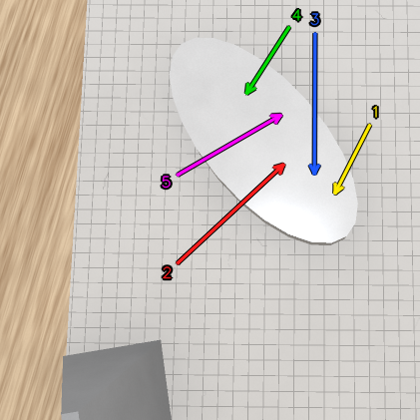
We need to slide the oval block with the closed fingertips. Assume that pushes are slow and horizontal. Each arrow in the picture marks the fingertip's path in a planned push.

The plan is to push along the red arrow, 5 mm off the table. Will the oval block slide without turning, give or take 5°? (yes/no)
no
